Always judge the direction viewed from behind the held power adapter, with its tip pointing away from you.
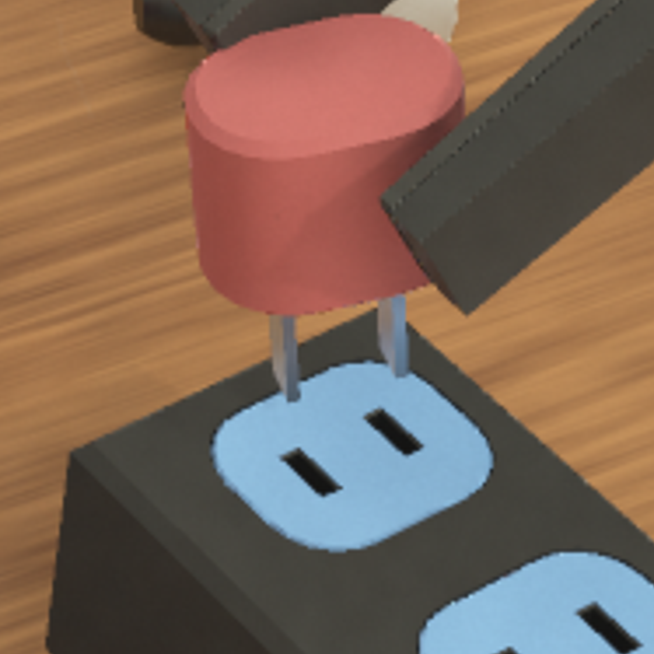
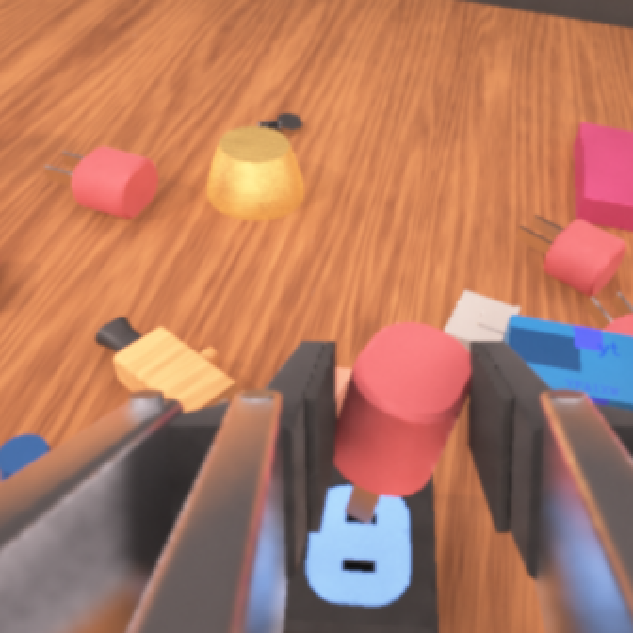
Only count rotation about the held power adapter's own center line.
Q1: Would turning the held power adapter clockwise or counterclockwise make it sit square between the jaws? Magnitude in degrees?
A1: Counterclockwise, 23°
